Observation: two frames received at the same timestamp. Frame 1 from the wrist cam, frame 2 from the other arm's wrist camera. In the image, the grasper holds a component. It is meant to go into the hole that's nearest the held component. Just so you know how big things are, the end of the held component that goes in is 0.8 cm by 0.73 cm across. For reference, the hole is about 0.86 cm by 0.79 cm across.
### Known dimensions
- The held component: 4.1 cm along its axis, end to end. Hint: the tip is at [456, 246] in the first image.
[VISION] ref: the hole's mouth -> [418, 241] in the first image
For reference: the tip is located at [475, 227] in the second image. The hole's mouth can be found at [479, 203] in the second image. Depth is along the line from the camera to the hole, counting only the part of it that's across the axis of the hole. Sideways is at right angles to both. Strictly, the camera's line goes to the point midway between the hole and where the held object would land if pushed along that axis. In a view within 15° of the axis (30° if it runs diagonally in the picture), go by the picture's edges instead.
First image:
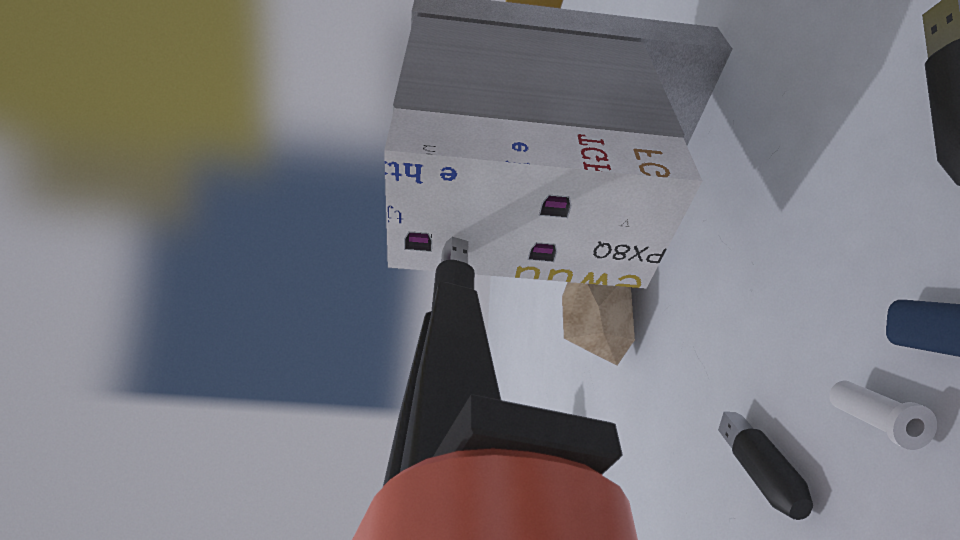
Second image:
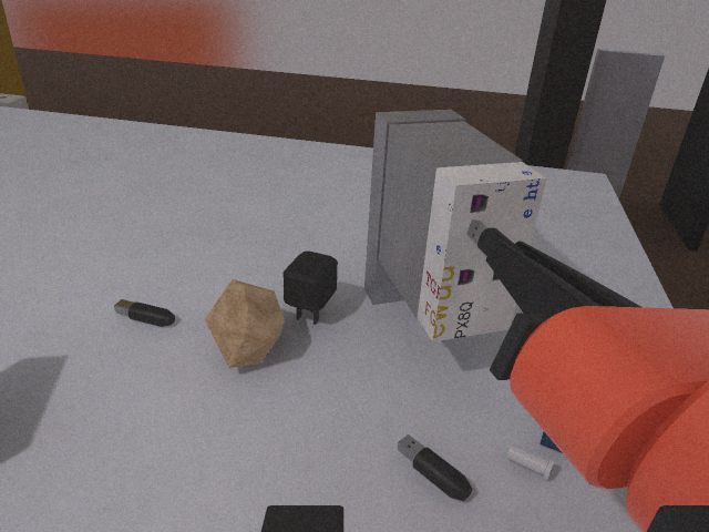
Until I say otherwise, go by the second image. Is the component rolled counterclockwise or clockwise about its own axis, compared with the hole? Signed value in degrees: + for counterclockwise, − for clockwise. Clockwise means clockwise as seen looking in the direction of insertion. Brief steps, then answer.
Across its tip, its midline runs from [472, 234] to [478, 220]
Matched to the hole, that would run from [473, 234] to [476, 220]
So it's rolled about 14° clockwise
So: -14
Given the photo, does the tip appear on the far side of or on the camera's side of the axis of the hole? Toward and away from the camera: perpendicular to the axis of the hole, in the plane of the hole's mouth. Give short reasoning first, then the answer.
The second image: tip at [475, 227], hole at [479, 203]
The first image: tip at [456, 246], hole at [418, 241]
Let g be the gap along the axis, d the offset away from the second image's camera, and s the offset downward in the second image
s ≈ 9.7 mm
In the second image it looks 6.5 mm out along the axis: 0.62 g + 0.78 d - 0.02 s = 6.5
In the first image it looks -0.2 mm out along the axis: 0.7 g - 0.56 d + 0.43 s = -0.2
Solving: g = 0.4 mm, d = 8.3 mm
So: Far side
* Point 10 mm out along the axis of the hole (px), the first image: [415, 263]
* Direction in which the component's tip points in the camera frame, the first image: [0.01, -0.70, 0.71]
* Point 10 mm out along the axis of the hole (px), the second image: [489, 212]
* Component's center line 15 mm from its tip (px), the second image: [491, 241]
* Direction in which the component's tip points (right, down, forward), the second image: [-0.33, -0.50, 0.80]
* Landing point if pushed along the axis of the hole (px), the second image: [474, 227]
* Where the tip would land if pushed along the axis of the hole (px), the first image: [456, 245]
